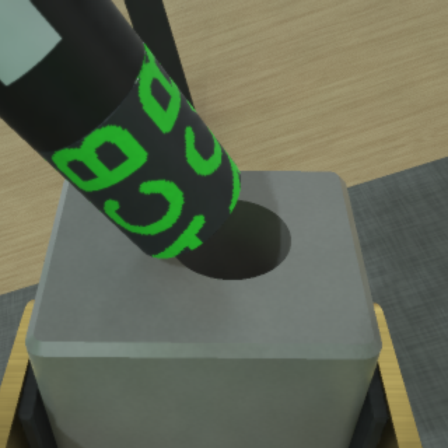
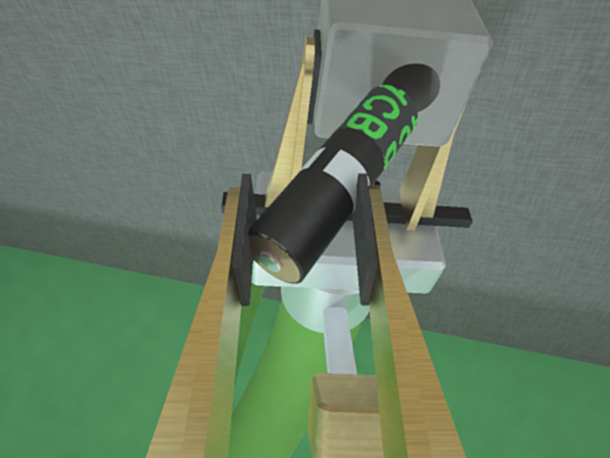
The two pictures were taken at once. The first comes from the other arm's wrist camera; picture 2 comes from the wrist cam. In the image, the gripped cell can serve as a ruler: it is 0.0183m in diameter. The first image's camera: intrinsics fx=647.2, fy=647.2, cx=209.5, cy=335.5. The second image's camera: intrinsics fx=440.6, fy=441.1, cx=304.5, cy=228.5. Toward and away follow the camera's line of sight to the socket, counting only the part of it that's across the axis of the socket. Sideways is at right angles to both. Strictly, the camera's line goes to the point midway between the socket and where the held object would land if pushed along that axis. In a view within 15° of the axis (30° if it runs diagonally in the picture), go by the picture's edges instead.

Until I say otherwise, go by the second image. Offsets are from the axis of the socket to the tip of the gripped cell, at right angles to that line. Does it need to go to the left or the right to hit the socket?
right

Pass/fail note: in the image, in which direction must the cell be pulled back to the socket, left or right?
Right

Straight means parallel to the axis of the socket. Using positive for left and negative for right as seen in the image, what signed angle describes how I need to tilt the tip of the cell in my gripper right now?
32°
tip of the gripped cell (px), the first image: (187, 206)
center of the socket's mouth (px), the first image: (230, 237)
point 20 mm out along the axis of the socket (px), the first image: (235, 121)
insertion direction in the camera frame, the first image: [-0.01, 0.65, 0.76]
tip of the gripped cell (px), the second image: (391, 110)
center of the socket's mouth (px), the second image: (409, 90)
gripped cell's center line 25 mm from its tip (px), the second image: (352, 159)
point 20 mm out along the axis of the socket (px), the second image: (420, 130)
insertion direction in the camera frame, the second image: [0.00, -0.78, 0.62]
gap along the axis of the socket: 7.9 mm
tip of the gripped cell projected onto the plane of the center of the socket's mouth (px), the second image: (388, 95)
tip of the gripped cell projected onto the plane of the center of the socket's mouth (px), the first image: (188, 248)

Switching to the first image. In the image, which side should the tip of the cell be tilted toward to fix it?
Left

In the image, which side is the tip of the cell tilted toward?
Right

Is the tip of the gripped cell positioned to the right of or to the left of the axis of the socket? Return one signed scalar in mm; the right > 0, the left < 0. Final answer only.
-6.5

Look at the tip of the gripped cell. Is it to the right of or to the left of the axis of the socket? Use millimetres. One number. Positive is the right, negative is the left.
-6.5
